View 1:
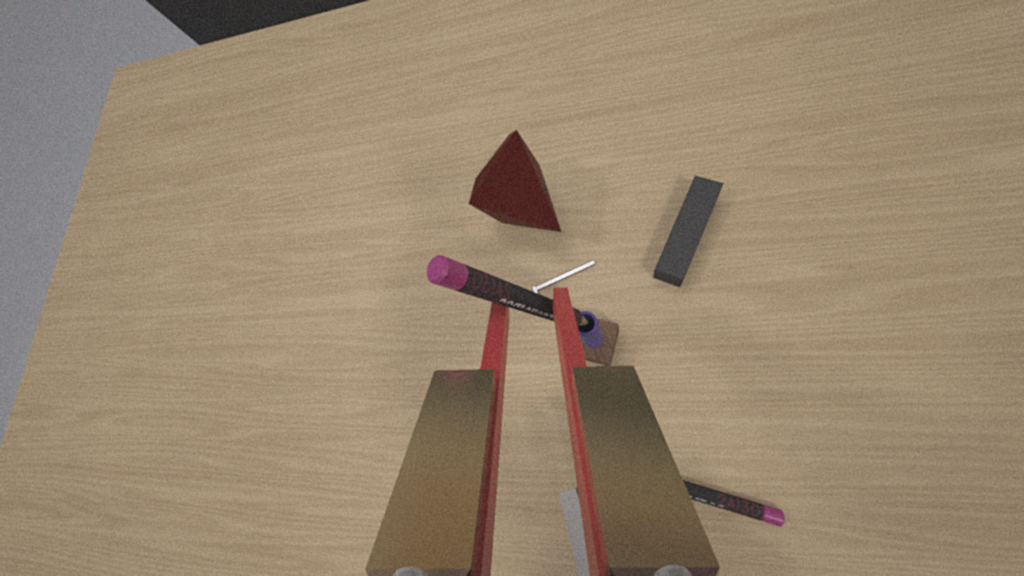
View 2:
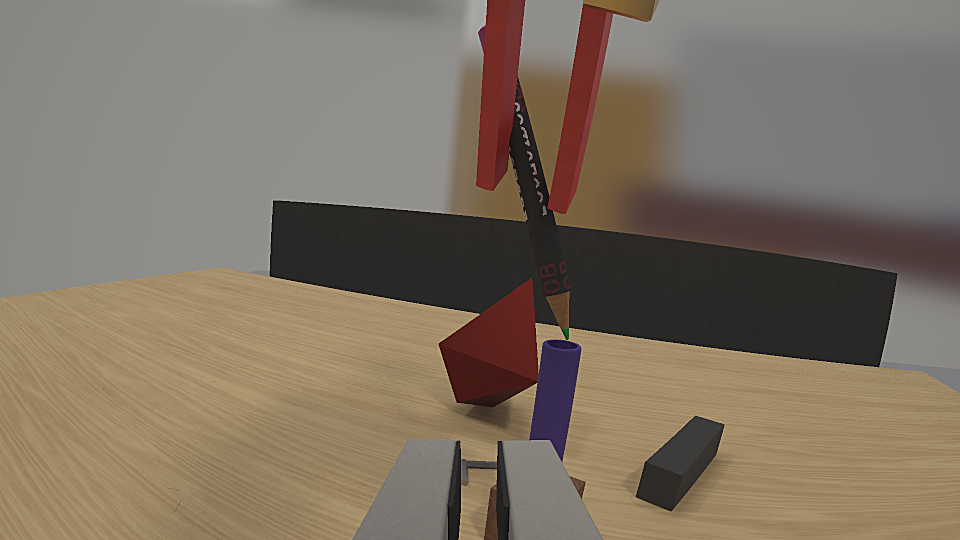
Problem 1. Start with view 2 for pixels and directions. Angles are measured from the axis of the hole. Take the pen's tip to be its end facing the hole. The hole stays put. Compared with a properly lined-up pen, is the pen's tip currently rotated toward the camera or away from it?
The tip is rotated 1.9° toward the camera.

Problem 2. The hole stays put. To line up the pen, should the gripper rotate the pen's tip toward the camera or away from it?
Rotate the tip 1.9° away from the camera.

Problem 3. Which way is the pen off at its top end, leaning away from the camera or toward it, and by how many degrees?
Away from the camera, 1.9°

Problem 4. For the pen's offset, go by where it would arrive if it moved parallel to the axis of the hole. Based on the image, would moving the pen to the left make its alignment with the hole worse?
No

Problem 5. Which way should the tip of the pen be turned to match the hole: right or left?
Left

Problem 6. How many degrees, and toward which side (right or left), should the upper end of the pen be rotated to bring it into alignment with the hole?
19.4° to the right
